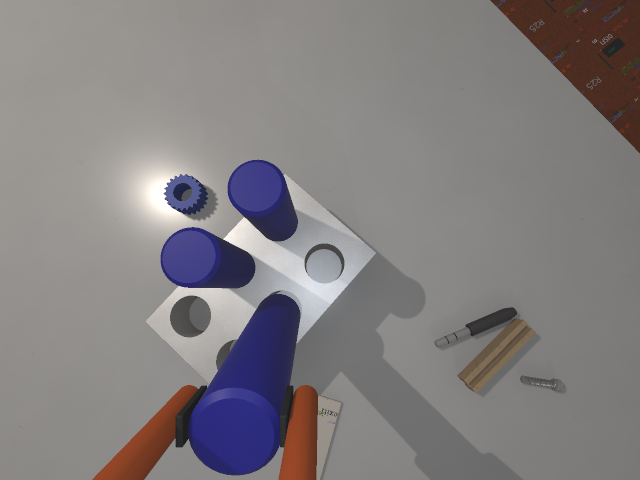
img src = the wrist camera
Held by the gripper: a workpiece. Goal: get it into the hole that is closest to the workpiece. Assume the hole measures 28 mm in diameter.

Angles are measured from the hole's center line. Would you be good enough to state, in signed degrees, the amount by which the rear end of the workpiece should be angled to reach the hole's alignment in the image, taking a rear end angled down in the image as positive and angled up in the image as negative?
-14°
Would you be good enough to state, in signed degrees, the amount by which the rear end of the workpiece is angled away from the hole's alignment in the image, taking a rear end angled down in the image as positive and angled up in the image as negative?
+14°
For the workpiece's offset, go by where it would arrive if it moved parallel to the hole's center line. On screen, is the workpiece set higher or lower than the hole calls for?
lower
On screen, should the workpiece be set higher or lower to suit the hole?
higher
